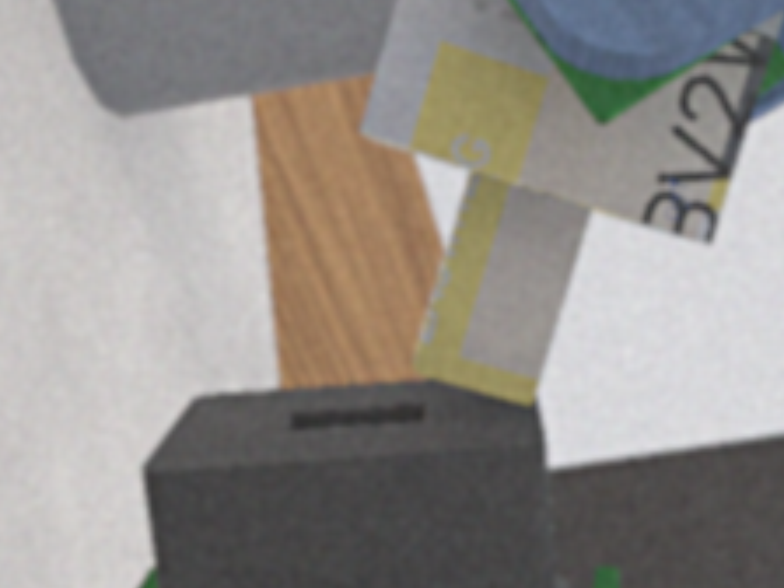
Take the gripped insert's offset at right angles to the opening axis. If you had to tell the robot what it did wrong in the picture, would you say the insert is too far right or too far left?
I'd say it's too far right.
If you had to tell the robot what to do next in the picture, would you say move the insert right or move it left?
I'd say move it left.
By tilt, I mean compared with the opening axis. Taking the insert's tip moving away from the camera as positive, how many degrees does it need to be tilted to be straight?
4.7°
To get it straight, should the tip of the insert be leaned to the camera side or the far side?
Lean it 4.7° to the far side.
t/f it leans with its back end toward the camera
false
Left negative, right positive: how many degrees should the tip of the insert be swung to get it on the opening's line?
20.8°
